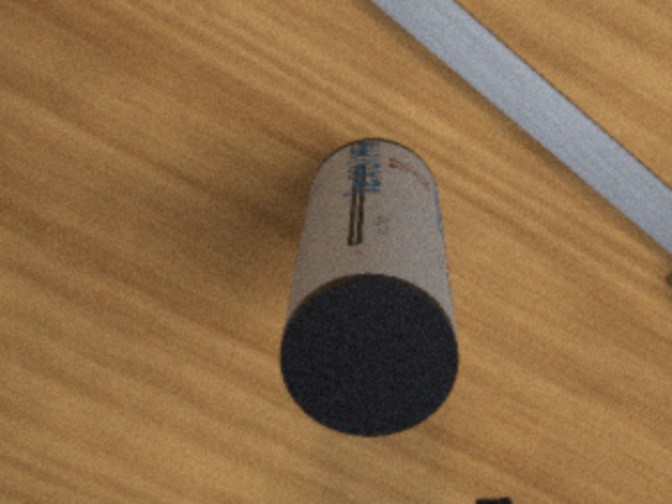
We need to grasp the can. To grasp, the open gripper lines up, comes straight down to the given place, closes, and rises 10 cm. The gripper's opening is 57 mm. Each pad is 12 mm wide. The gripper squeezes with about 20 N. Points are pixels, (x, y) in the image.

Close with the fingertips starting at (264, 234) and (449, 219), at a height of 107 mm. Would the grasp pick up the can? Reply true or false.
false
